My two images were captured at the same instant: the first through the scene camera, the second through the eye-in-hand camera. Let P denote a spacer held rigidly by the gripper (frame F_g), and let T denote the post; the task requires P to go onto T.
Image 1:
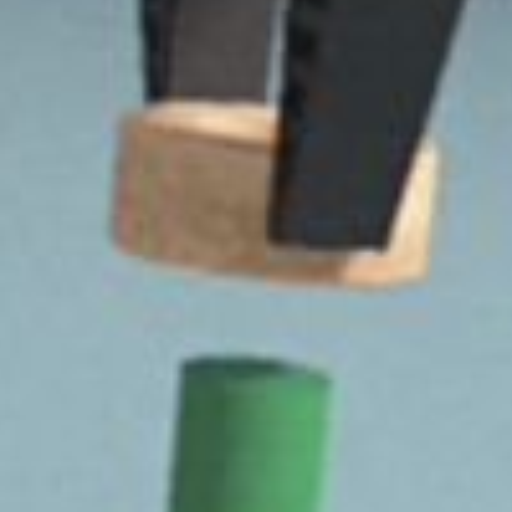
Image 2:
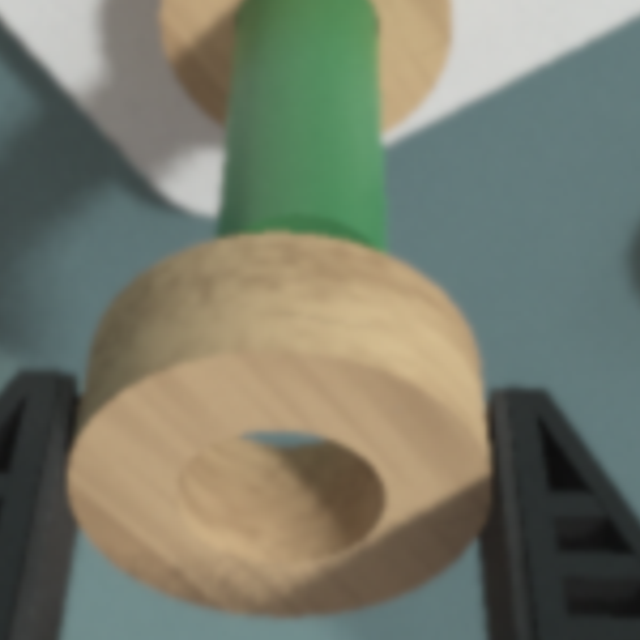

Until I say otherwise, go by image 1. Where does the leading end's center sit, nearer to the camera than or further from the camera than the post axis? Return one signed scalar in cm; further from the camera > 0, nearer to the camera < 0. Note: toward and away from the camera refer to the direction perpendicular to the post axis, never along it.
0.09
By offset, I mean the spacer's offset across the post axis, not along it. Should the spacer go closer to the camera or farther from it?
Closer
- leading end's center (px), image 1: [264, 252]
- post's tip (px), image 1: [256, 373]
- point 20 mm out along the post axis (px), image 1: [277, 158]
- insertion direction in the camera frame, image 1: [-0.09, 0.99, 0.07]
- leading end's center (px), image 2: [285, 381]
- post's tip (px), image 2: [300, 283]
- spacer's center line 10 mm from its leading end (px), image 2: [281, 484]
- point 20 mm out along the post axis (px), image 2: [295, 473]
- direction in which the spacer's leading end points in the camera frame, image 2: [0.00, -0.74, 0.67]
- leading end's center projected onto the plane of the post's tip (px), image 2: [288, 283]
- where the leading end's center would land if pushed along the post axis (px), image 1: [253, 370]
